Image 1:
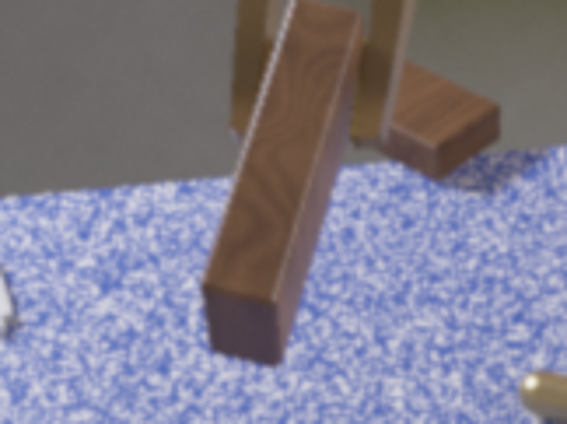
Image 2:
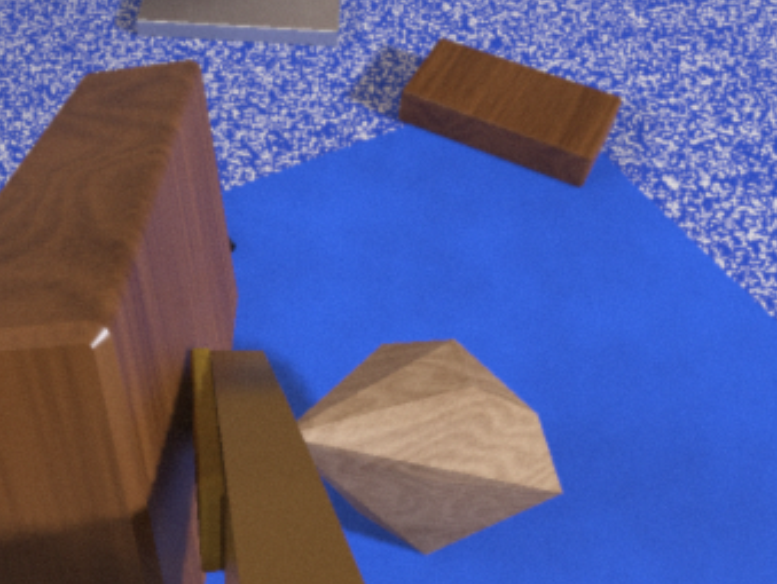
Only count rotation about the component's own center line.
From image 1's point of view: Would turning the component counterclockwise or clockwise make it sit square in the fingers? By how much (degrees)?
counterclockwise, 9°
